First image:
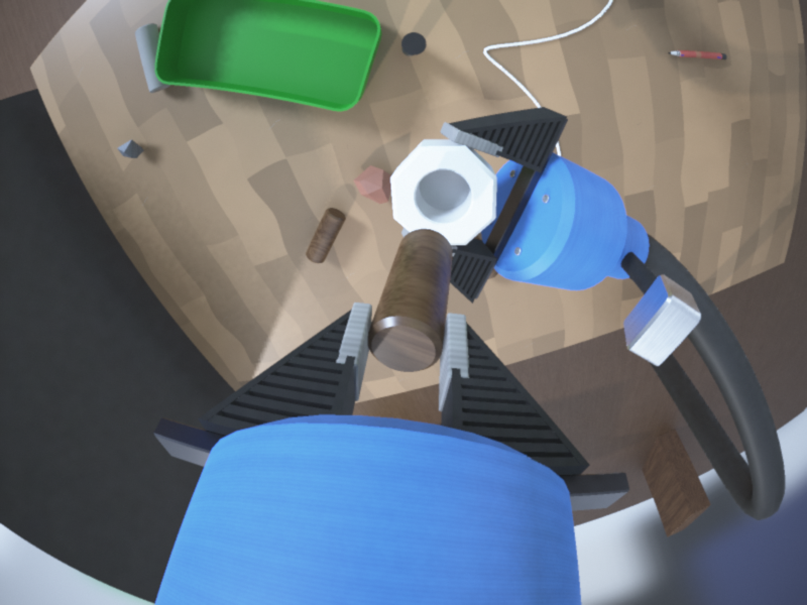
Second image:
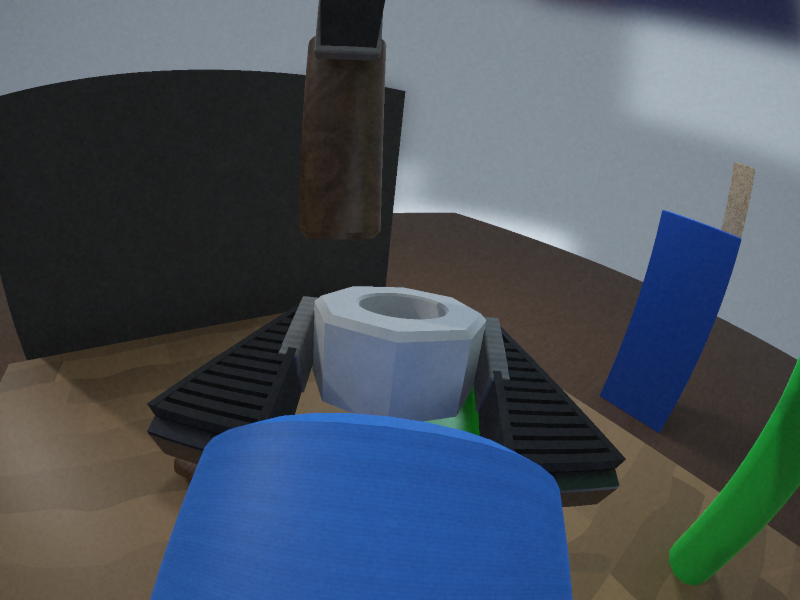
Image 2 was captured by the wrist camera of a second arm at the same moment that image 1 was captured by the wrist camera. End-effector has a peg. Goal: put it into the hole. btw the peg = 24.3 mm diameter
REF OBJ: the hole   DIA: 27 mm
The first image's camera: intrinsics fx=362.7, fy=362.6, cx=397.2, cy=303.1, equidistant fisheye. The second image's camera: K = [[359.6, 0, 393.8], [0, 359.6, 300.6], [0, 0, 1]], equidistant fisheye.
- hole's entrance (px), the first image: (443, 197)
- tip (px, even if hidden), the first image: (425, 250)
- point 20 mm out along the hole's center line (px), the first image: (442, 211)
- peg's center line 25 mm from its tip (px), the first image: (419, 281)
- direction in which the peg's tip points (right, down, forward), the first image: [0.17, -0.60, 0.78]
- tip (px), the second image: (340, 237)
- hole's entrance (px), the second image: (402, 304)
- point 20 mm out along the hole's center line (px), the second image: (410, 239)
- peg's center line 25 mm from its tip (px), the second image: (341, 155)
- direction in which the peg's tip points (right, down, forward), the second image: [-0.03, 0.97, 0.24]
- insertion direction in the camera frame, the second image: [-0.10, 0.96, 0.25]
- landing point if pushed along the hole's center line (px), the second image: (335, 297)
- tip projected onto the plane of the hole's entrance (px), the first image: (428, 234)
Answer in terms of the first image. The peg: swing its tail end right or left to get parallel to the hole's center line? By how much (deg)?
1.8° right
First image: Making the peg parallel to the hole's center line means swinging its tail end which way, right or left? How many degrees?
1.8° right
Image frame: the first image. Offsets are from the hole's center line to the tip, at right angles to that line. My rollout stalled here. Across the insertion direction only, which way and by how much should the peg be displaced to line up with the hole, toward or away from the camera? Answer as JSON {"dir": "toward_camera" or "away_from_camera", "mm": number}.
{"dir": "toward_camera", "mm": 20.3}
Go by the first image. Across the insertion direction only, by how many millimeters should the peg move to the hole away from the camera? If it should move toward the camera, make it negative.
-20.3 mm
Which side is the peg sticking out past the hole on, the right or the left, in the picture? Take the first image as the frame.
left
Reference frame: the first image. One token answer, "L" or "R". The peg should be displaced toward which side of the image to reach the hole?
R
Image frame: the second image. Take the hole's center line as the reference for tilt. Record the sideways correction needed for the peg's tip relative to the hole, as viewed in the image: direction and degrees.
Left, 4.4°
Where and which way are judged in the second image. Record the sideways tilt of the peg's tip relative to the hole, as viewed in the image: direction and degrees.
Right, 4.4°
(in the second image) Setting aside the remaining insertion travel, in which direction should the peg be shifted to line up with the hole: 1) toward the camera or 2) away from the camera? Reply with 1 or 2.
1
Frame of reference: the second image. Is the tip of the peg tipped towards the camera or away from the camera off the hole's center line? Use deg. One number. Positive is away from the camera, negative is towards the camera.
-1.2
